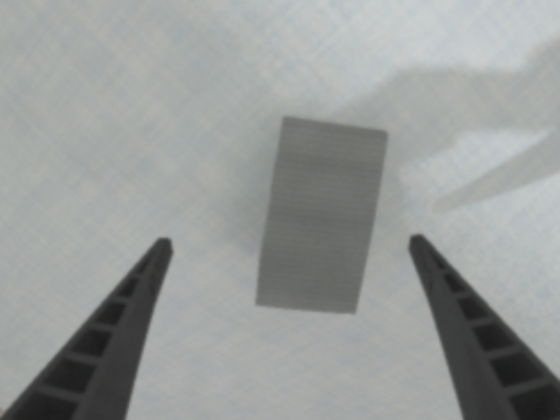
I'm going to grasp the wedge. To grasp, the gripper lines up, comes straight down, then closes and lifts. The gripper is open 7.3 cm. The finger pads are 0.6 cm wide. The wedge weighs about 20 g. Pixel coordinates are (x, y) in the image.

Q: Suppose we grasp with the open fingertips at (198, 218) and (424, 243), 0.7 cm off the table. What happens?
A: It's held firmly, and lifts cleanly.
